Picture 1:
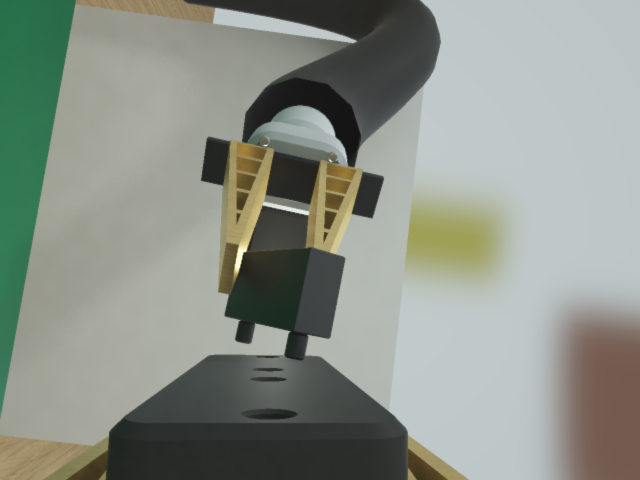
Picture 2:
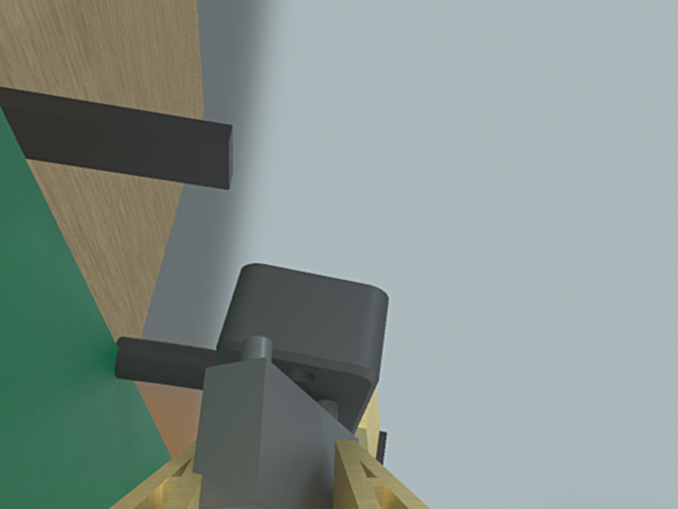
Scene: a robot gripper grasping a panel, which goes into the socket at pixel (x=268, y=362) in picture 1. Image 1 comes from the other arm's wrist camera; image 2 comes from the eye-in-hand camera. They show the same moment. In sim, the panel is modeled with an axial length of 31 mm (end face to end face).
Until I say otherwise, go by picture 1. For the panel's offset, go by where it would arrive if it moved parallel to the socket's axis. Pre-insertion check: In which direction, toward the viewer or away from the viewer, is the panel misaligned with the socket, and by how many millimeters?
Away from the viewer, 21.8 mm

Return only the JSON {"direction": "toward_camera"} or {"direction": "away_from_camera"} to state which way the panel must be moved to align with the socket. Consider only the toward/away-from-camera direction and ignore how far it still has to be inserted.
{"direction": "toward_camera"}

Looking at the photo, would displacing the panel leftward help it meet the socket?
No

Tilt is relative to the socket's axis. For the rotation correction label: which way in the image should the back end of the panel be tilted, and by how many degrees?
Left, 10°

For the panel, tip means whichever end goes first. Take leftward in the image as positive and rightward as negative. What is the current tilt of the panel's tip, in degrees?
10°
